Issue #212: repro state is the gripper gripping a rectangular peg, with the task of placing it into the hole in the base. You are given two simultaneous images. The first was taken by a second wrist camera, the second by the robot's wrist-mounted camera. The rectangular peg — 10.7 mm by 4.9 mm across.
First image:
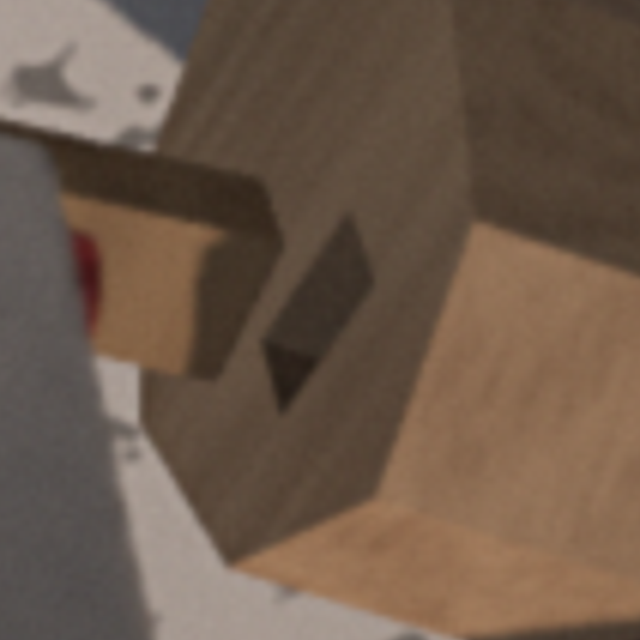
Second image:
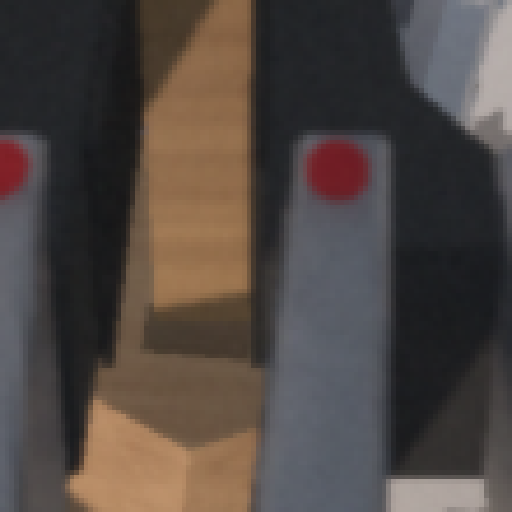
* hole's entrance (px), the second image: (197, 331)
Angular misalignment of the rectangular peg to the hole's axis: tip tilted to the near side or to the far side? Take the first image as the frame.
near side
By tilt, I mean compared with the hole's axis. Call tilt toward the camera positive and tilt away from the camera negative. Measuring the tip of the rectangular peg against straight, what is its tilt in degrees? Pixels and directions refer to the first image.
+4°
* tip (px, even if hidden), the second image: (207, 301)
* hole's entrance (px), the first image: (315, 312)
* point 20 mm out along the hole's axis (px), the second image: (213, 195)
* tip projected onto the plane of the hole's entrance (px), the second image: (203, 334)
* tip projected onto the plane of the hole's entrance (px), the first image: (323, 307)
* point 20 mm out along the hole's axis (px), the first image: (5, 210)
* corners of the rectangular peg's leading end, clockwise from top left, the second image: (163, 283), (254, 283), (253, 319), (159, 319)
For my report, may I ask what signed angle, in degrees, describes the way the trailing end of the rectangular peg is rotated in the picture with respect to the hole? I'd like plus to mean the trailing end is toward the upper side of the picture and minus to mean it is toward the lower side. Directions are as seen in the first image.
-5°
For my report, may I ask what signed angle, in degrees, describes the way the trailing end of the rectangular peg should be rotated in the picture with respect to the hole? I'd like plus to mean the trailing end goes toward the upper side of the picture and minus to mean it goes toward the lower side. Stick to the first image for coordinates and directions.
+5°
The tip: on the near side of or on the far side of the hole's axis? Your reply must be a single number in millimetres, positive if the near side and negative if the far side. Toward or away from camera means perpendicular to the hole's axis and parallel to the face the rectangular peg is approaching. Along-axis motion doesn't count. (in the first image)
1
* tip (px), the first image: (244, 281)
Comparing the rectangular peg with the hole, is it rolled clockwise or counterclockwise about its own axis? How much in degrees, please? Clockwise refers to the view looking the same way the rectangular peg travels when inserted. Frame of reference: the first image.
counterclockwise, 1 deg
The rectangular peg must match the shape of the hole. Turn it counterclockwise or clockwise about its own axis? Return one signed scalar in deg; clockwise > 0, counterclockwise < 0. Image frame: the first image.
1
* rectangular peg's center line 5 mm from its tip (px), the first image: (163, 263)
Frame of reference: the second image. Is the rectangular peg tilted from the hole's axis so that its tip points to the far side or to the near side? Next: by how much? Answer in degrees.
far side, 1 deg
